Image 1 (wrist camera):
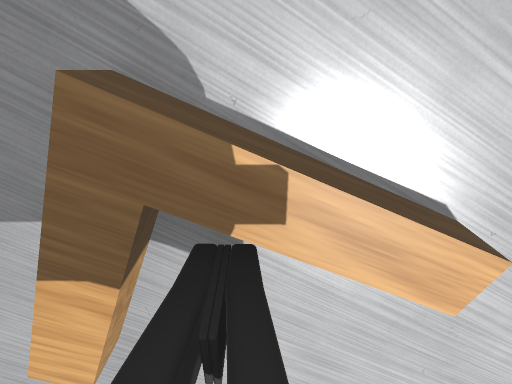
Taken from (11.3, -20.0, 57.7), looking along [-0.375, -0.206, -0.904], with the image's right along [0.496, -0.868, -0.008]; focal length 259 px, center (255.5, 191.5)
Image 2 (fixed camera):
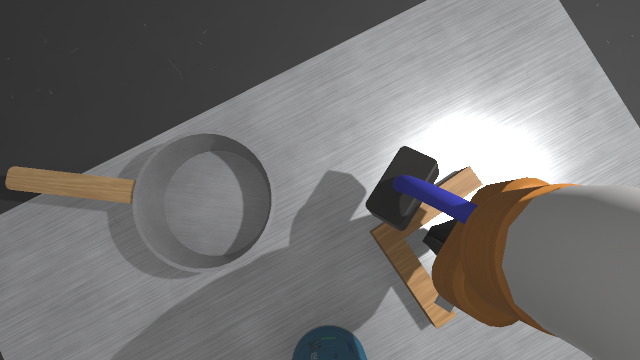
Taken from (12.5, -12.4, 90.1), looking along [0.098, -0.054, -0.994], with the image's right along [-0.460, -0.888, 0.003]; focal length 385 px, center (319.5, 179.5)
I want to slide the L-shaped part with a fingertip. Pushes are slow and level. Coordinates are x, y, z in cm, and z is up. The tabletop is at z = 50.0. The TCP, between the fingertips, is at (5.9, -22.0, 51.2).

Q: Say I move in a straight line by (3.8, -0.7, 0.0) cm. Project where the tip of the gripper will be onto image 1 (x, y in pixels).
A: (313, 182)

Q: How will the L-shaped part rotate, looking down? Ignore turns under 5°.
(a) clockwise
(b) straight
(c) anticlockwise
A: c

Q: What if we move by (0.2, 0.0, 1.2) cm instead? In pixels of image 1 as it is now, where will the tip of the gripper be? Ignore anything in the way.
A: (223, 292)
